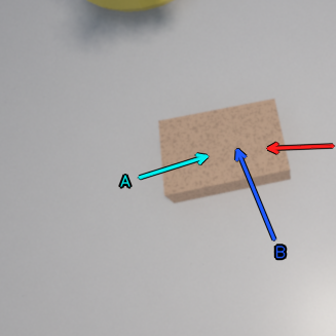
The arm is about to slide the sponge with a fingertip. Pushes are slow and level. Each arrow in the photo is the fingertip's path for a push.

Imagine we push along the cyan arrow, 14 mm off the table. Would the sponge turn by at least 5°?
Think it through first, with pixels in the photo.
The push goes from (139, 177) to (206, 156).
In the photo, it goes mostly right.
The center of mass is at (224, 150).
The push's line passes through the center of mass.
Pushing right, through the center of mass, slides it with almost no turn.
Answer: No
